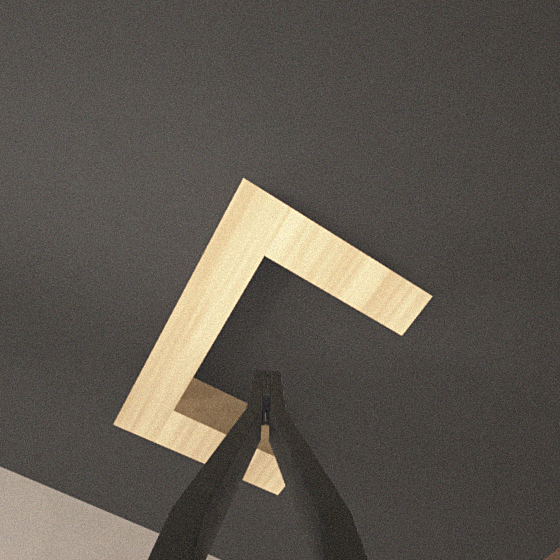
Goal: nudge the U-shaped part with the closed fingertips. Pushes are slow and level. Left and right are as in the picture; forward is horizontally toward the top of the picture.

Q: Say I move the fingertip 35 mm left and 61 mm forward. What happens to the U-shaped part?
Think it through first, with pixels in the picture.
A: The push goes from [267, 385] to [197, 283].
In the picture, it goes mostly up.
The center of mass is at [245, 338]. Projected to the push's height, it's at [243, 347].
The push's line passes through the center of mass.
Pushing up, through the center of mass, slides it with almost no turn.
Answer: It slides along with almost no turn.

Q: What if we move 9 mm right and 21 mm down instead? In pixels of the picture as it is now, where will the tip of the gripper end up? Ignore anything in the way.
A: [281, 364]

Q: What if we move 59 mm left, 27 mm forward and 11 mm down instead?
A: [165, 334]

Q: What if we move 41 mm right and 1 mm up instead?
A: [338, 385]

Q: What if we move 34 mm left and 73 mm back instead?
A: [216, 483]
